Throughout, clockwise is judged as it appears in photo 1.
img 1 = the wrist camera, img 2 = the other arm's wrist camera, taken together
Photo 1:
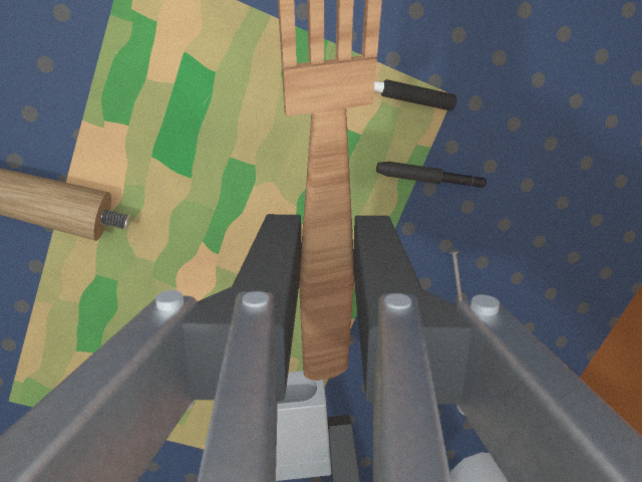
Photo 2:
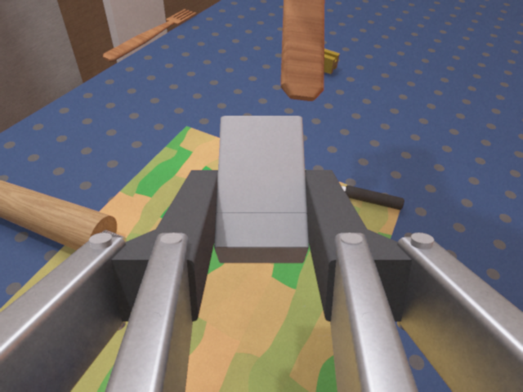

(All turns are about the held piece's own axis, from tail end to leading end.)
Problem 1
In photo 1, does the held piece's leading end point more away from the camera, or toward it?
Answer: away
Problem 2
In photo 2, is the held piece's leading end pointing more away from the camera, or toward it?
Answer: toward
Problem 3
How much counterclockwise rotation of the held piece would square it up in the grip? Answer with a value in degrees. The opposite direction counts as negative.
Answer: -16
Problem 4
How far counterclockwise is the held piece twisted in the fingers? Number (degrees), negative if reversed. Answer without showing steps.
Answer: 16
